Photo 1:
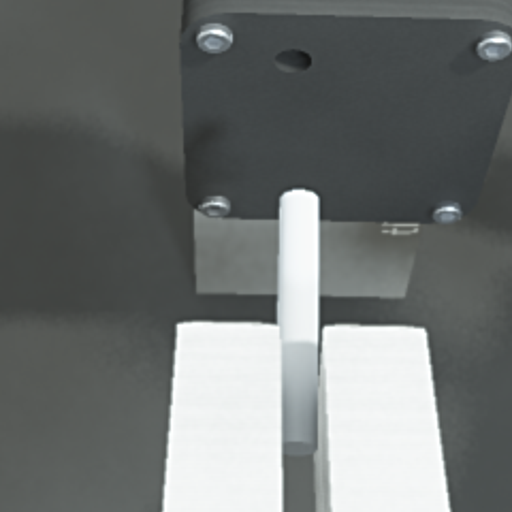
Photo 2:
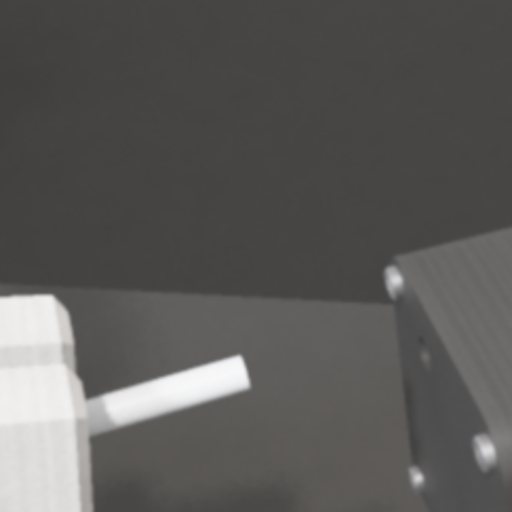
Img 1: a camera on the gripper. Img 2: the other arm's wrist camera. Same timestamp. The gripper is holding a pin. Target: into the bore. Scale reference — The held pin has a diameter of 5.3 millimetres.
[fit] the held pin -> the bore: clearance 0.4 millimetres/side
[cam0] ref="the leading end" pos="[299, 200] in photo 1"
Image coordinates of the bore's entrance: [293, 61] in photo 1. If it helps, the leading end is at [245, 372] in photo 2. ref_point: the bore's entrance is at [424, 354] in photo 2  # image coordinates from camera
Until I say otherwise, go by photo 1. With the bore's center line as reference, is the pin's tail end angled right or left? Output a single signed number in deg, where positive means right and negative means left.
-1
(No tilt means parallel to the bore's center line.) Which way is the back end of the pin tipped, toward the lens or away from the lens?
Away from the lens
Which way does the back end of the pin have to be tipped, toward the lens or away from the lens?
Toward the lens
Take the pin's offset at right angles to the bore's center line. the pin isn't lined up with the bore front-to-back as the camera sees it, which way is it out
forward, toward the camera
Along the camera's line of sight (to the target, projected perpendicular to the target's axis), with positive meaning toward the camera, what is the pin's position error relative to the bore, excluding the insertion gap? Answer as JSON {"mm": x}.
{"mm": 6.6}
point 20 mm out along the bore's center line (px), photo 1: [293, 166]
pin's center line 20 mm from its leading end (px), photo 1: [297, 337]
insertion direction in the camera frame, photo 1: [0.01, -0.76, 0.65]
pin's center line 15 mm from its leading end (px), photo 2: [151, 399]
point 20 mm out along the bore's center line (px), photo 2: [310, 385]
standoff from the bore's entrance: 29.8 mm
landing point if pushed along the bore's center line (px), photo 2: [422, 325]
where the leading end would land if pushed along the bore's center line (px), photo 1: [297, 35]
